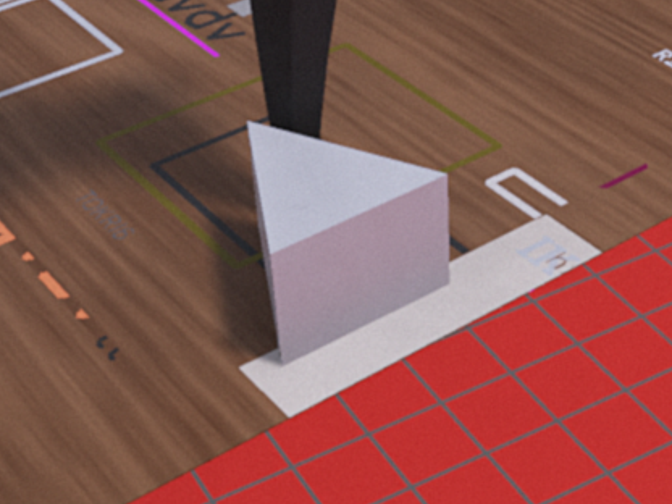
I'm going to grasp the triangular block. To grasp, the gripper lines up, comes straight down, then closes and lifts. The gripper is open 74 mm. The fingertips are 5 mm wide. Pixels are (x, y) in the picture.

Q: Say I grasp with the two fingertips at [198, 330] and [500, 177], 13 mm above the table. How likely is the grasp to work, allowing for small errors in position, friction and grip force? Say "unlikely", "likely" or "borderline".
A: borderline
